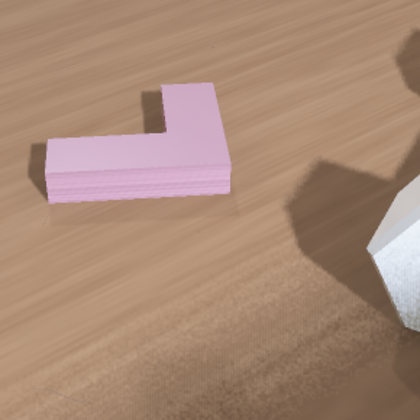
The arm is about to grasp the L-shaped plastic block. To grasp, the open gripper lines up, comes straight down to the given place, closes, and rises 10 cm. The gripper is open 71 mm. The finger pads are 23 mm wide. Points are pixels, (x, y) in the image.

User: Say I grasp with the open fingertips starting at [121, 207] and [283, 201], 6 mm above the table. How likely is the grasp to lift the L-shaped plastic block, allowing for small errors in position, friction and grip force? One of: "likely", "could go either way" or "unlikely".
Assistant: unlikely
